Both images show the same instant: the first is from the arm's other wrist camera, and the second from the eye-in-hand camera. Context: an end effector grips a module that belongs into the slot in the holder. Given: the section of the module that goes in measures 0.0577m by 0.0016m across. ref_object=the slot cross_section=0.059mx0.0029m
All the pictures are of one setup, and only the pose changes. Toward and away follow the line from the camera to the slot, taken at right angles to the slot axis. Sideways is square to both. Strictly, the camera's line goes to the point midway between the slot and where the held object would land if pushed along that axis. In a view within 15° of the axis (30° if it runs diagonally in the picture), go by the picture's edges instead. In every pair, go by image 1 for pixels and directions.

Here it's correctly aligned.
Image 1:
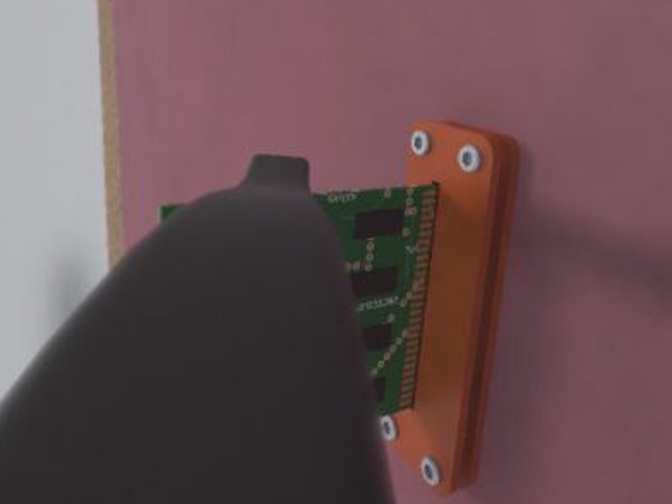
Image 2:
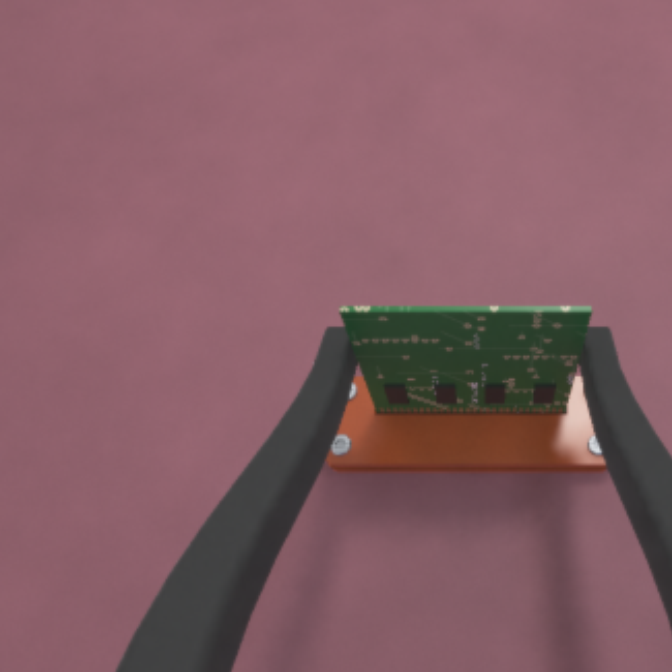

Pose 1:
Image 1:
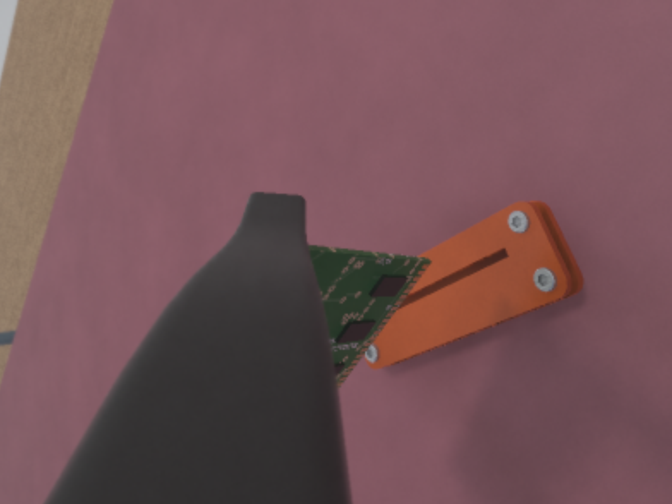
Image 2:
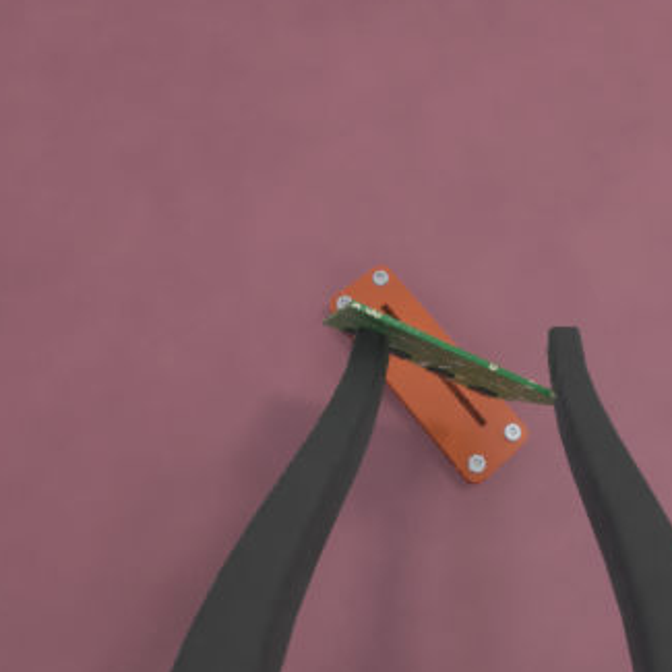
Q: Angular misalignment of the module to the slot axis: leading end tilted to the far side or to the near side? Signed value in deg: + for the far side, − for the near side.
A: 20
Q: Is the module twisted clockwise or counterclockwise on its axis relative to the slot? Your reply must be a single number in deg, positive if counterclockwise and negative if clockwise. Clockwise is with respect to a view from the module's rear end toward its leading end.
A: 29
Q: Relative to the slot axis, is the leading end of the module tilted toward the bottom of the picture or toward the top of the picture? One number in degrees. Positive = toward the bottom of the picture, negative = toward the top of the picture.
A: 3
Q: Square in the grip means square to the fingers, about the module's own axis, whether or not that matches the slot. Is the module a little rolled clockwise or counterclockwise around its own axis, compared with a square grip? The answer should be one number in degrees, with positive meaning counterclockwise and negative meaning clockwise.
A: -23
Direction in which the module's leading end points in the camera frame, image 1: [0.54, 0.24, 0.81]

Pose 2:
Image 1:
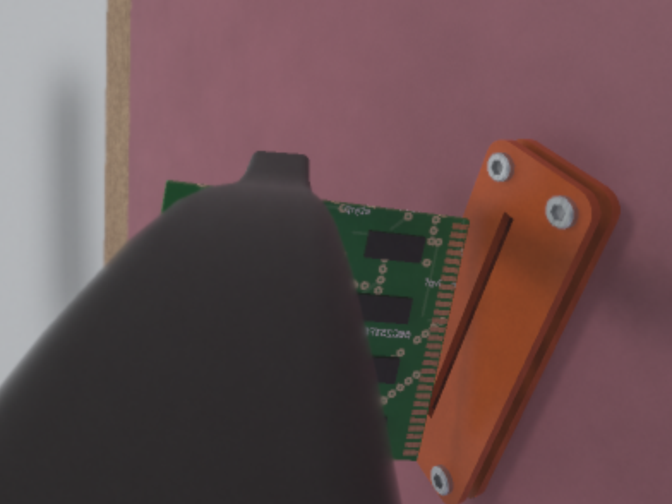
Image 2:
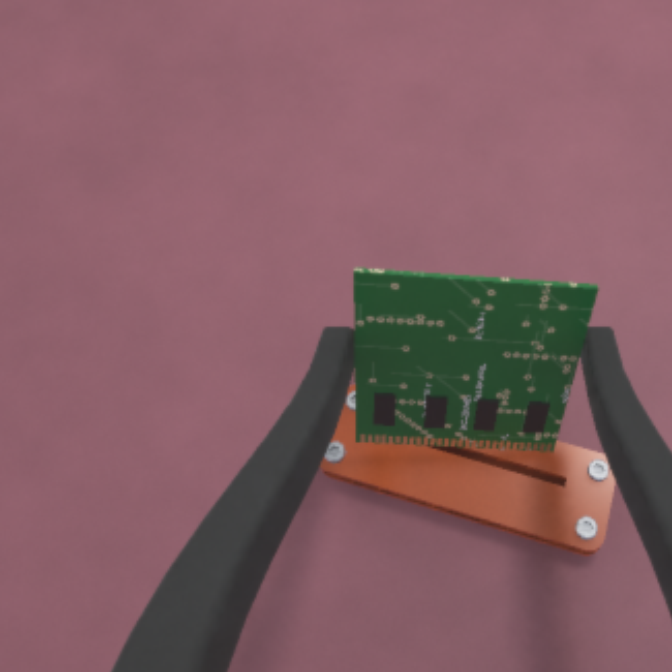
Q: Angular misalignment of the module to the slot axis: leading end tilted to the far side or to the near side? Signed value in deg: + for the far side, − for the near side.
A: -11
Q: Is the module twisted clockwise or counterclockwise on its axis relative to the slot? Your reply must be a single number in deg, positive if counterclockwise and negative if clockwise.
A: 16
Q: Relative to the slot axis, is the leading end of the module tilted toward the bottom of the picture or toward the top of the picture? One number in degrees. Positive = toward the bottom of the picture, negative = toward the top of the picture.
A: 15
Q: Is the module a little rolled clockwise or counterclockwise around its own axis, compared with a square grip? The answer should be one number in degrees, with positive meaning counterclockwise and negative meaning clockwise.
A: 1
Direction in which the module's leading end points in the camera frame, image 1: [0.96, 0.16, 0.23]

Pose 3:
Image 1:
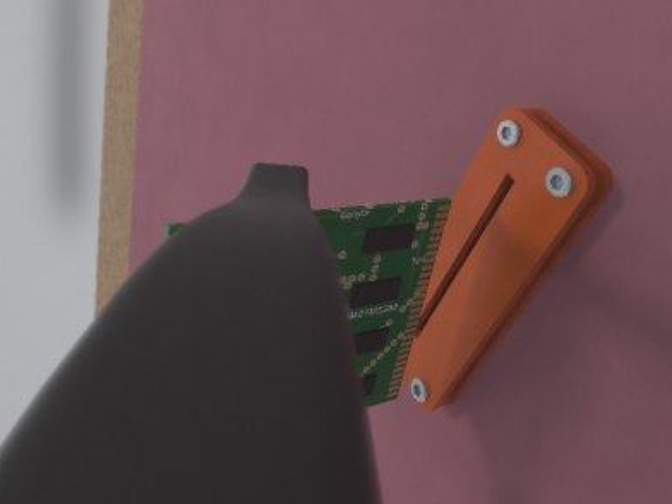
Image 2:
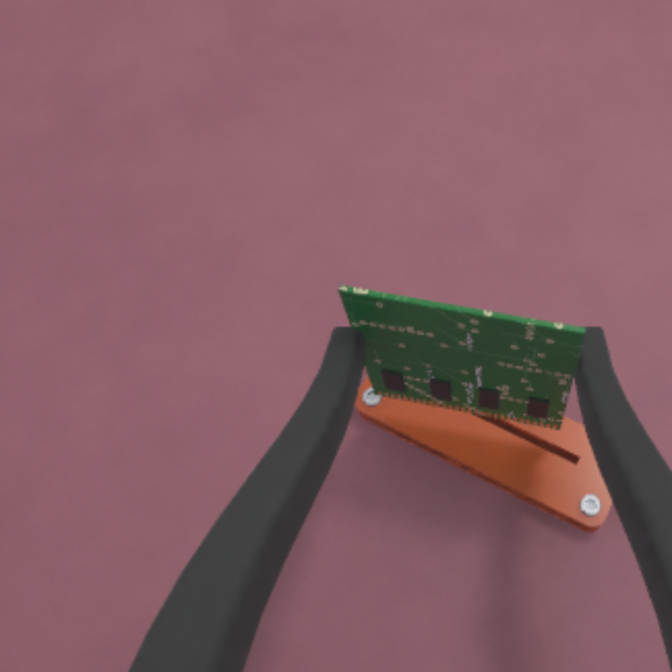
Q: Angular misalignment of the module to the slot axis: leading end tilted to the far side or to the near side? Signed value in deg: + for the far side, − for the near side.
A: 0
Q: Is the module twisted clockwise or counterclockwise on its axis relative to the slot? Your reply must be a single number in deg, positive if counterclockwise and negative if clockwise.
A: 15
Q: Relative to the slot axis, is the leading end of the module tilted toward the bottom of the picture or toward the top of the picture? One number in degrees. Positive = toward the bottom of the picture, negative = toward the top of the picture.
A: 0
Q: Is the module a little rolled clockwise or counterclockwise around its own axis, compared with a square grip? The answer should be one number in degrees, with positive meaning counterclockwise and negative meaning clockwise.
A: -11
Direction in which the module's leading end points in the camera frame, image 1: [0.86, 0.00, 0.51]

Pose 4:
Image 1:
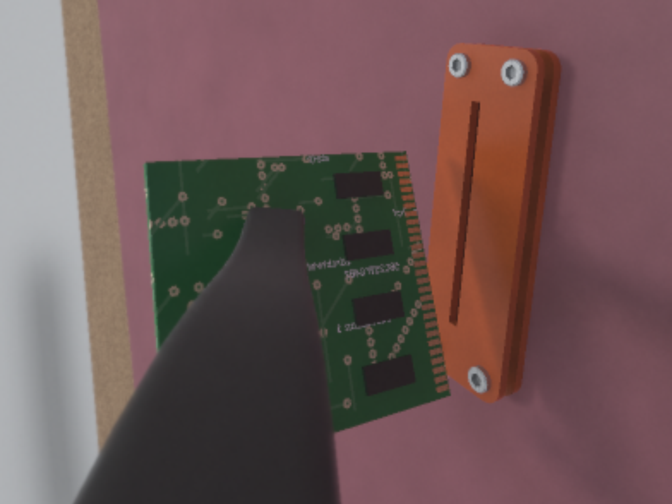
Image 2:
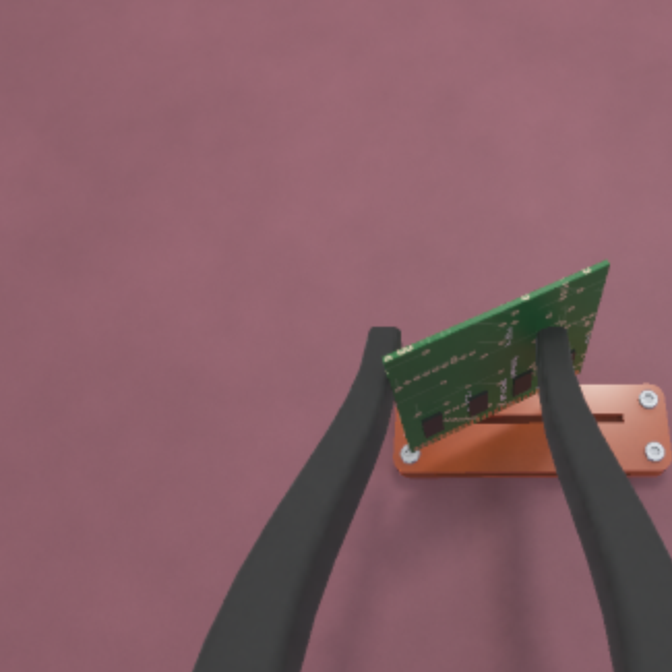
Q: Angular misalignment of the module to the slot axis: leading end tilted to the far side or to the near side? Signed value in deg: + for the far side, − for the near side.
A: -2
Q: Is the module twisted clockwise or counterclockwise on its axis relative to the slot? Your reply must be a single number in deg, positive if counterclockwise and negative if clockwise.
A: 26
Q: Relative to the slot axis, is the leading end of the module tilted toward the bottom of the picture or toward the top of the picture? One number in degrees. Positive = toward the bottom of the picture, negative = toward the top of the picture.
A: 3
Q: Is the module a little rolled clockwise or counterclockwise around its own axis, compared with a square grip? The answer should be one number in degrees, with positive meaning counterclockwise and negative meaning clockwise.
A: 26
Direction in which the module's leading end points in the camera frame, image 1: [0.86, 0.00, 0.51]

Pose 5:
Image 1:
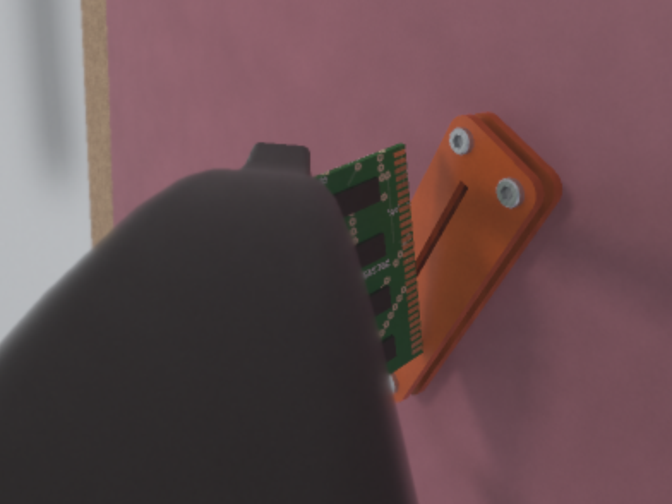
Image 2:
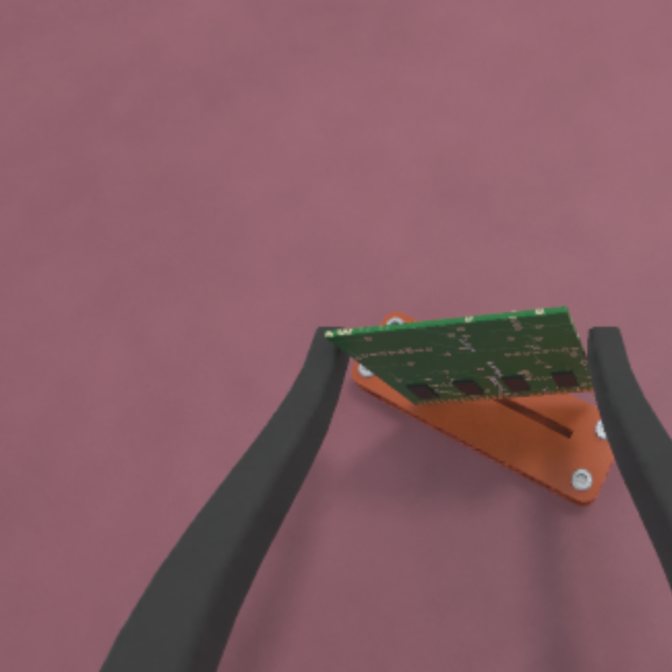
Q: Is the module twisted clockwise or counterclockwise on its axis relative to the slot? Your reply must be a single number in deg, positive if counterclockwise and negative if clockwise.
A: 29
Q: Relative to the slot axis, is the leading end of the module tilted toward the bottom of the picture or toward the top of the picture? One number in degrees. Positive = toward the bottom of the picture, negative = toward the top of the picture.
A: -10
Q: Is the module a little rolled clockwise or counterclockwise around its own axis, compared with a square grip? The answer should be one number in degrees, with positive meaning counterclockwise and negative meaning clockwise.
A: 1
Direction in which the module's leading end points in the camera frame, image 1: [0.80, -0.26, 0.54]
